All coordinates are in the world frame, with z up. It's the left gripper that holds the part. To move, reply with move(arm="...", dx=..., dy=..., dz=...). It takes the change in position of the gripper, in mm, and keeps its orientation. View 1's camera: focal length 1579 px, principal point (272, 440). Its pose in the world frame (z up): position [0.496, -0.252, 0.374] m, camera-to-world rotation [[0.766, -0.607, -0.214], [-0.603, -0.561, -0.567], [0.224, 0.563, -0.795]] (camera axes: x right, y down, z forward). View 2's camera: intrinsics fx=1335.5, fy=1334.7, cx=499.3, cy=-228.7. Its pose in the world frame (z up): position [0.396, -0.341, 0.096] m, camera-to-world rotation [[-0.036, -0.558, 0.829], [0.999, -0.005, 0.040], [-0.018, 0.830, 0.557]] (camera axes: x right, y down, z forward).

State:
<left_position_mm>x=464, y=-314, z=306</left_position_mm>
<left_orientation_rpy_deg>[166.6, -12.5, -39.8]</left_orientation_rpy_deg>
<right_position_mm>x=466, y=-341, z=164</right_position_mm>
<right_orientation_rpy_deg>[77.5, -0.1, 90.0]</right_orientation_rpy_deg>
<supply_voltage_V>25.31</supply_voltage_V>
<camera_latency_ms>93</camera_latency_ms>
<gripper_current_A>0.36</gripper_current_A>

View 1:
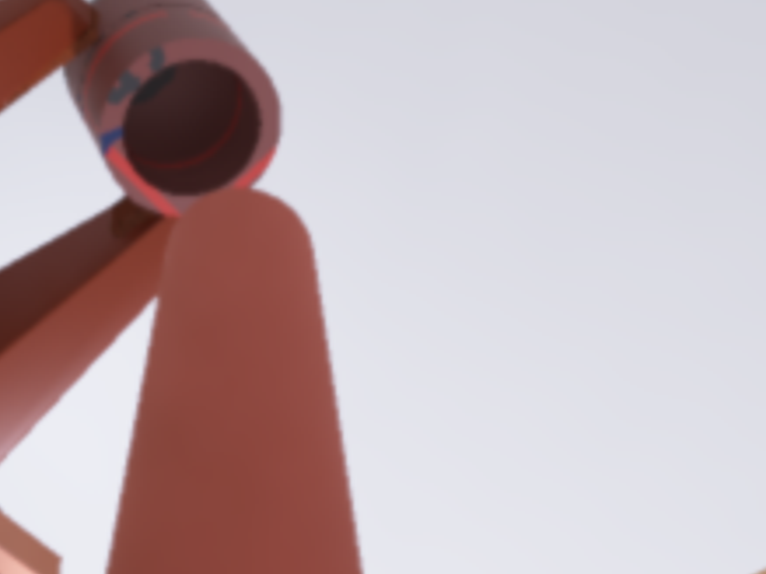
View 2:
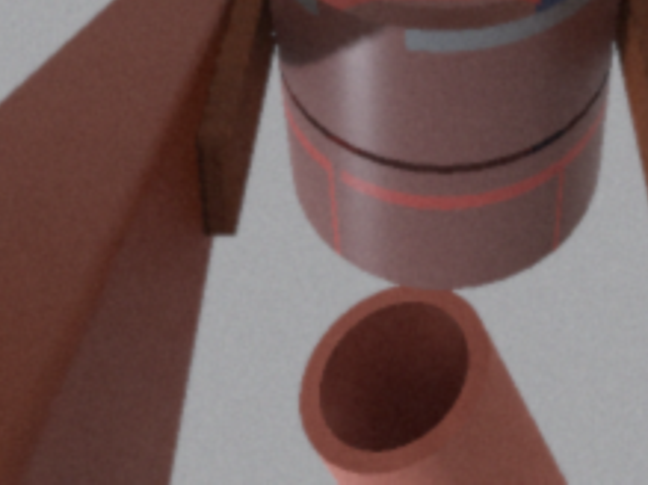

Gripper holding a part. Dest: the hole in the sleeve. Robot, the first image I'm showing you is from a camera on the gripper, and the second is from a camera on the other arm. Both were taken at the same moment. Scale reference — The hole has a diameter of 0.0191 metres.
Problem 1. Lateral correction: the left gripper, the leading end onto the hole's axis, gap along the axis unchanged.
move(arm="left", dx=5, dy=5, dz=0)

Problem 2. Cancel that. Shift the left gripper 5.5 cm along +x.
move(arm="left", dx=55, dy=0, dz=0)
